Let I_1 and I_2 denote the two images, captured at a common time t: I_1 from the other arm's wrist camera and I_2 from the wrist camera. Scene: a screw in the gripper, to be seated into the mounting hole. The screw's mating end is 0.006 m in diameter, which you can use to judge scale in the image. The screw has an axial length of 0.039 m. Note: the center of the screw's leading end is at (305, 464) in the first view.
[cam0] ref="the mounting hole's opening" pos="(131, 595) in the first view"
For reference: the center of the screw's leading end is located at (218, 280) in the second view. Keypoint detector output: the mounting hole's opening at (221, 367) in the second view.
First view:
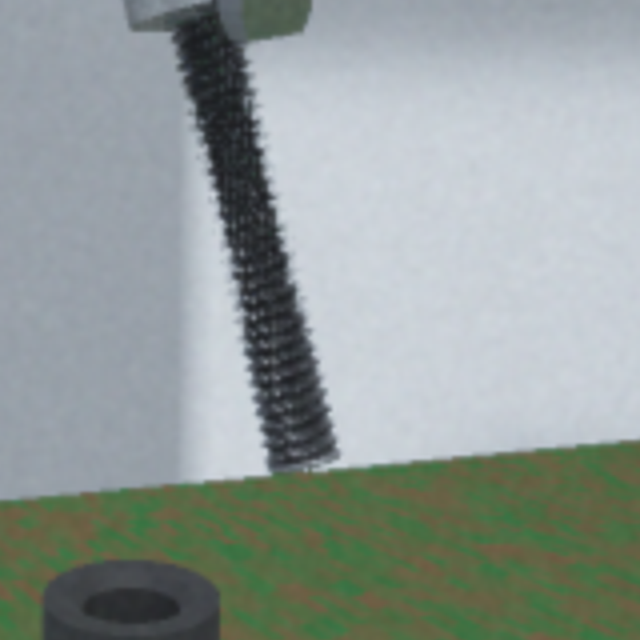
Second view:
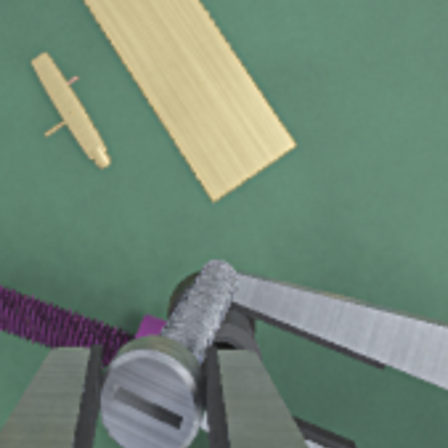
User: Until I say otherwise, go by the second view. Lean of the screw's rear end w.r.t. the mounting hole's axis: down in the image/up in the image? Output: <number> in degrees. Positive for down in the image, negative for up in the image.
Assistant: 8.8
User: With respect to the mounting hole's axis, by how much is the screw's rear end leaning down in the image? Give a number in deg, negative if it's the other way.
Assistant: 8.8
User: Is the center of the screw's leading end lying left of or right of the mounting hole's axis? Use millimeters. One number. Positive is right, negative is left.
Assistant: -0.7
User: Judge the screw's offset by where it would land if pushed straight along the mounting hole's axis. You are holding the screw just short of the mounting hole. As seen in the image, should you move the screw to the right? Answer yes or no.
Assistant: Yes
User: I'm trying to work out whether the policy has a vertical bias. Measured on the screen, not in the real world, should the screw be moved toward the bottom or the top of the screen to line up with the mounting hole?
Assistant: Bottom
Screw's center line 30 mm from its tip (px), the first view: (215, 71)
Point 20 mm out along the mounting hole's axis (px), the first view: (135, 319)
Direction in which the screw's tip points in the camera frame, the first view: [0.22, 0.97, -0.08]
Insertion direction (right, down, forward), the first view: [-0.01, 0.99, 0.11]
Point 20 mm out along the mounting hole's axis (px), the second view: (230, 410)
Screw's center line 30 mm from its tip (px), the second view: (167, 370)
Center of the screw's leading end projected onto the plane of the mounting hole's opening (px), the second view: (215, 270)
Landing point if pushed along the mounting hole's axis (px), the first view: (302, 566)
